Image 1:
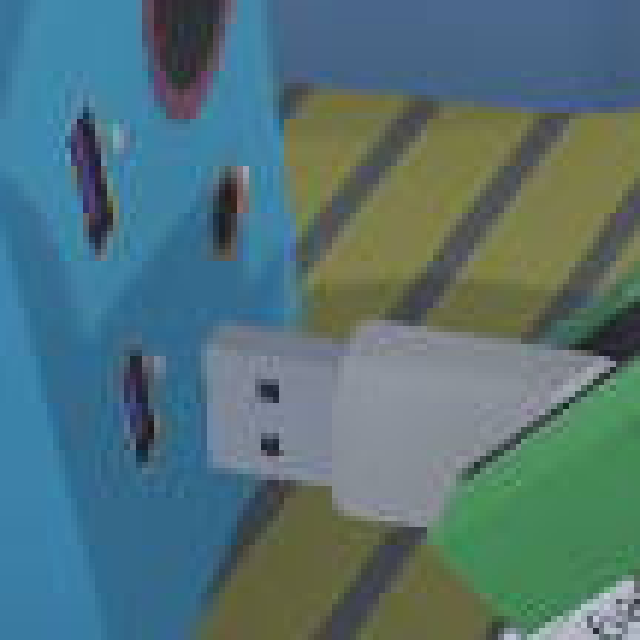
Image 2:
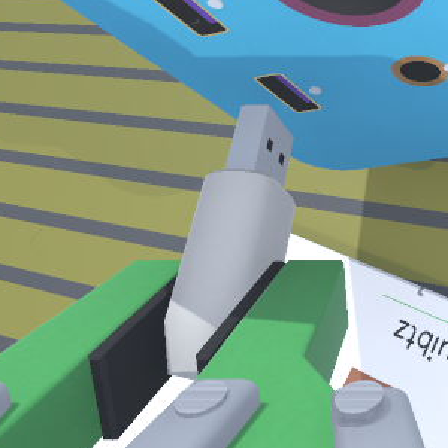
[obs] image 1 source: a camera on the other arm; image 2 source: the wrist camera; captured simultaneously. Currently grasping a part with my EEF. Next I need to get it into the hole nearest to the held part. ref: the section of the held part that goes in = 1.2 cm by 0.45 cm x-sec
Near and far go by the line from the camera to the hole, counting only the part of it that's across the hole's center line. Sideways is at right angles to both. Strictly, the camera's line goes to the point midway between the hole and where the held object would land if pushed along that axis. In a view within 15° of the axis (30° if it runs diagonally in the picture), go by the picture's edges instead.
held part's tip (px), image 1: [212, 394]
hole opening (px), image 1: [138, 407]
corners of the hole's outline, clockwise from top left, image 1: [137, 336], [157, 435], [140, 475], [118, 376]
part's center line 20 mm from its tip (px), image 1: [440, 431]
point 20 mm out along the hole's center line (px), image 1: [361, 443]
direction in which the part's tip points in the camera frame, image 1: [-0.97, -0.18, 0.14]
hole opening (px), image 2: [289, 94]
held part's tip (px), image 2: [269, 121]
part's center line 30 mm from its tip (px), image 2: [225, 308]
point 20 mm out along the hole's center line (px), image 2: [265, 201]
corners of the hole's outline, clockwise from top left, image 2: [255, 78], [279, 74], [320, 108], [297, 112]
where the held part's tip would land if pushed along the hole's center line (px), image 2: [277, 85]
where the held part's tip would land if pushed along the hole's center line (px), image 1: [133, 381]

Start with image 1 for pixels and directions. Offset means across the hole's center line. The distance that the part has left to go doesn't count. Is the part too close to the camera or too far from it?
Too close

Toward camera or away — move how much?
2.5 mm away from the camera.

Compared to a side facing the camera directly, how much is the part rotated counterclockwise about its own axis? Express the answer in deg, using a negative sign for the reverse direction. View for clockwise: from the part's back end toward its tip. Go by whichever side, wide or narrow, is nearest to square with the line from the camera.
33

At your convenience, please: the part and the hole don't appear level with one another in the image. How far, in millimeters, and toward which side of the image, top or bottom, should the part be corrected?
Toward the bottom, 2.1 mm

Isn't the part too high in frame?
Yes

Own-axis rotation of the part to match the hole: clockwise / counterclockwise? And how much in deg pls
counterclockwise, 16°
